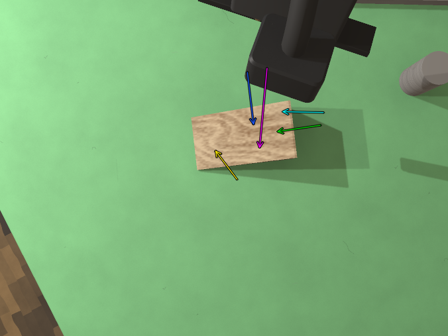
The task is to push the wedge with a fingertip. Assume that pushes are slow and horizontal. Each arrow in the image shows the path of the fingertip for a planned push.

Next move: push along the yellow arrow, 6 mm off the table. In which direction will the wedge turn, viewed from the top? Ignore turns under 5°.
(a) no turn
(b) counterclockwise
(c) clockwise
c
